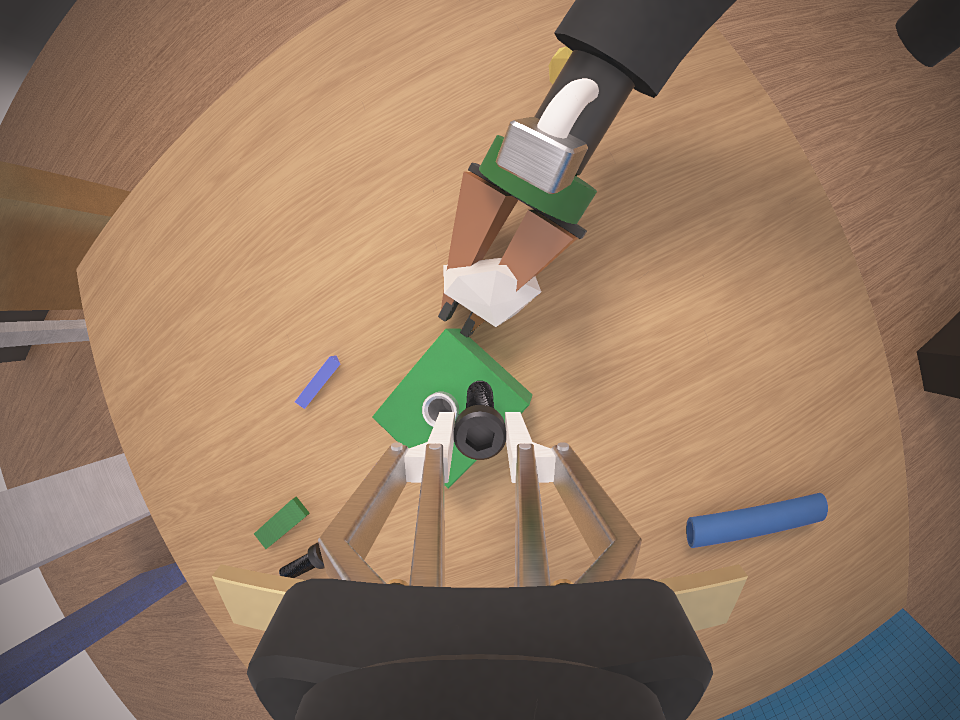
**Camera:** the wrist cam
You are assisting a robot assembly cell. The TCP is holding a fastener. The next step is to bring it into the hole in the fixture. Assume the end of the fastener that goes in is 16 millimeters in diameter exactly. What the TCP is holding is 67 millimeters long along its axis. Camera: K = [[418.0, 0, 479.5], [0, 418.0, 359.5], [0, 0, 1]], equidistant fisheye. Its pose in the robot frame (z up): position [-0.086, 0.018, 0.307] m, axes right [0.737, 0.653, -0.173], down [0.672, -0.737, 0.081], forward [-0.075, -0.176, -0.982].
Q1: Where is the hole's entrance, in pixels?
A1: [438, 411]
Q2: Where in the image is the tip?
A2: [479, 392]
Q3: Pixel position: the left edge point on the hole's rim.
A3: [427, 410]
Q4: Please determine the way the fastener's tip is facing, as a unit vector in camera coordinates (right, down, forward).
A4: [0.00, -0.24, 0.97]
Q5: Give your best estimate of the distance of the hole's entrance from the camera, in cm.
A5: 27.2 cm
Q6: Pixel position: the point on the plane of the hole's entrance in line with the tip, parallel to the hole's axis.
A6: [482, 390]
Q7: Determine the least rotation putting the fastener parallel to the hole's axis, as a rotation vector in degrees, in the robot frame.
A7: [0, -13, 0]
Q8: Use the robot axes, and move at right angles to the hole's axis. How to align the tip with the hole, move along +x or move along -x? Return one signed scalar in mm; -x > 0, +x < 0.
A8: +12
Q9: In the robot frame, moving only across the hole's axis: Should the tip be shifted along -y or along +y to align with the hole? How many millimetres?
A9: -y, 30 mm
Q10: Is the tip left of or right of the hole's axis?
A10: right
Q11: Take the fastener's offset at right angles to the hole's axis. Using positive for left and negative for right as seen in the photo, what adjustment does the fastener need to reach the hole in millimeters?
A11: +28 mm
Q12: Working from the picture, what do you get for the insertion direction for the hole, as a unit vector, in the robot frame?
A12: [0.00, 0.00, -1.00]
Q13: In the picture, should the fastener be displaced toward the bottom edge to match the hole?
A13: Yes
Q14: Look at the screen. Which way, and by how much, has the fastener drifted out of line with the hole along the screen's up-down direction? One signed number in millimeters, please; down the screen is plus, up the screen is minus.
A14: -14 mm
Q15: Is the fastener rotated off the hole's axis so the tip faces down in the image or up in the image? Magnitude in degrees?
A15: up, 9°
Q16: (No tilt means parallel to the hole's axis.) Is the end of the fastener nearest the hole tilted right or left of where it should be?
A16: left
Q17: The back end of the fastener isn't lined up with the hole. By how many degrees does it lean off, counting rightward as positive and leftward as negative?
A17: +10°
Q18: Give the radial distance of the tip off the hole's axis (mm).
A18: 32 mm
